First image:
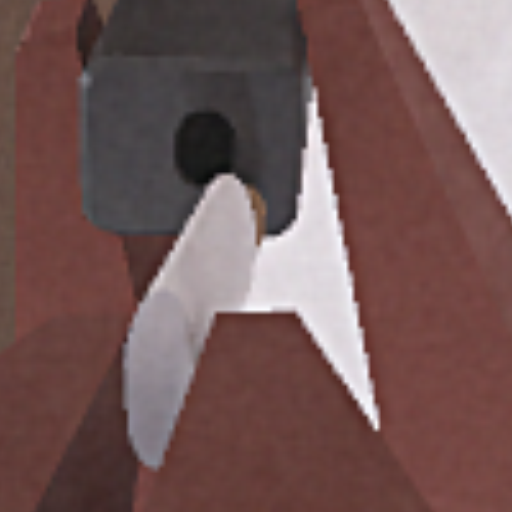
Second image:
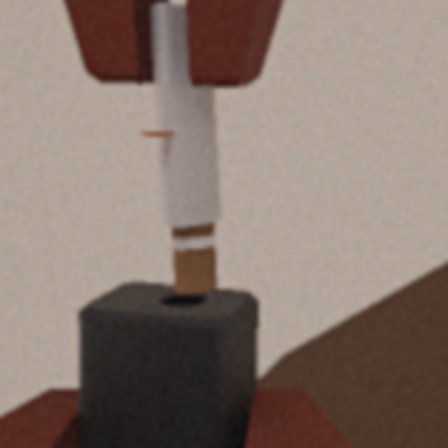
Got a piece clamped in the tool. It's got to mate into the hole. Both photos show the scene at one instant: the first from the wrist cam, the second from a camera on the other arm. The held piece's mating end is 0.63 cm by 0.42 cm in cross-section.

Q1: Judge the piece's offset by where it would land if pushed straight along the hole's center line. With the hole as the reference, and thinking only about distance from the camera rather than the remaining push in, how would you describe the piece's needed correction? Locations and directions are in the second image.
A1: Further from the camera
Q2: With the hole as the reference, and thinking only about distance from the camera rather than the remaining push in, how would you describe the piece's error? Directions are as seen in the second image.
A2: Closer to the camera than the target
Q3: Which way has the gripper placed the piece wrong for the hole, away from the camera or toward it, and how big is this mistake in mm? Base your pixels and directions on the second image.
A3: Toward the camera, 5.8 mm.
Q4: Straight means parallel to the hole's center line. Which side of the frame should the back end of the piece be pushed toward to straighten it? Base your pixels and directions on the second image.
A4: Right
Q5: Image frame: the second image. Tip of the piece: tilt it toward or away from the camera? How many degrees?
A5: Away, 6°
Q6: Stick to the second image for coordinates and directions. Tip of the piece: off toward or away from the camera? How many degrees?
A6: Toward, 6°
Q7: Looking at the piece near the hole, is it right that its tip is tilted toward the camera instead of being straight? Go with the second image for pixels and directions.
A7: Yes
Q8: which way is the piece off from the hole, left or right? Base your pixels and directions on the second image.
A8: right
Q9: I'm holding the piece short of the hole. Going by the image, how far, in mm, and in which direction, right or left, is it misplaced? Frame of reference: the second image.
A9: 1.5 mm, right
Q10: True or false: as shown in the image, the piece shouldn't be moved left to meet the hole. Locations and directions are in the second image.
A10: False
